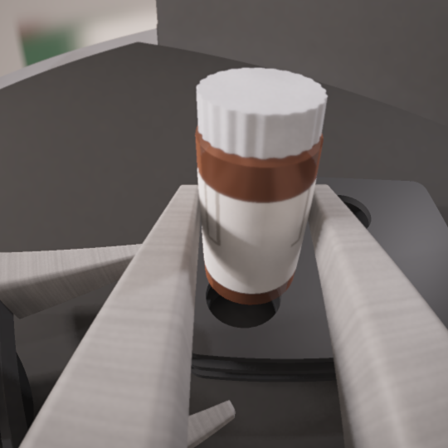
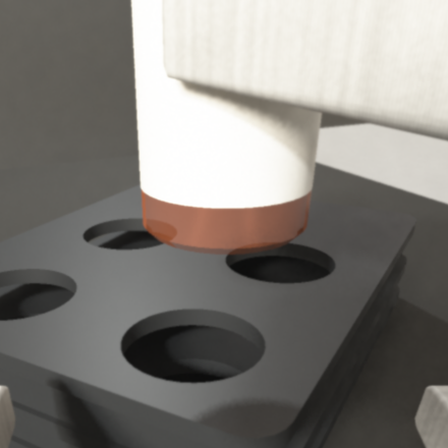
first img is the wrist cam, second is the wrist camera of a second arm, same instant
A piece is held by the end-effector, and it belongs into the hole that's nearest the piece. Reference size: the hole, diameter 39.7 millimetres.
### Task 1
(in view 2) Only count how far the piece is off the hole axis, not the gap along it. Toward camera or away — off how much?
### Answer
1.6 mm toward the camera.
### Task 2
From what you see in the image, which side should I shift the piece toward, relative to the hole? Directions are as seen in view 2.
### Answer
The left
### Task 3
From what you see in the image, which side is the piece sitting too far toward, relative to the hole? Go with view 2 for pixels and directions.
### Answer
The right
